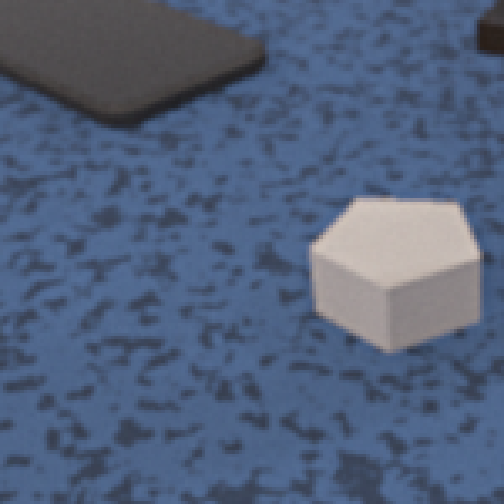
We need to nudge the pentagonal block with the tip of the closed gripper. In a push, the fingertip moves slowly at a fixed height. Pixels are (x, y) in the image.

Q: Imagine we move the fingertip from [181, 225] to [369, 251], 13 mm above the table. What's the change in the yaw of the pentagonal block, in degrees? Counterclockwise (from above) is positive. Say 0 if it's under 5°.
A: 0
